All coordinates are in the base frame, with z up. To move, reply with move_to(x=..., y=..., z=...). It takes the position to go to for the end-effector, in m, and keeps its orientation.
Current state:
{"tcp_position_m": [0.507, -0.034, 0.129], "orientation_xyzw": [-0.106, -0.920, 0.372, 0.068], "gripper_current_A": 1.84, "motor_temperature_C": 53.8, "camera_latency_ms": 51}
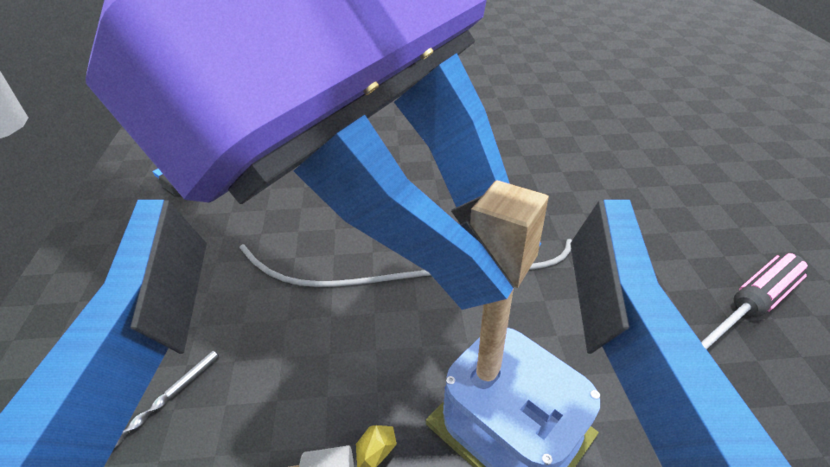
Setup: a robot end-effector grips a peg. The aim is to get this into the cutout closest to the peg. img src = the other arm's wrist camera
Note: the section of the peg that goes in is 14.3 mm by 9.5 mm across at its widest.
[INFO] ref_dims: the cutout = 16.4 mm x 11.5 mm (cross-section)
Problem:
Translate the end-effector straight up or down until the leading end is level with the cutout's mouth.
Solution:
move_to(x=0.507, y=-0.034, z=0.121)

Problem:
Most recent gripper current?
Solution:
1.84 A

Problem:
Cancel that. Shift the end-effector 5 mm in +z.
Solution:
move_to(x=0.507, y=-0.034, z=0.134)
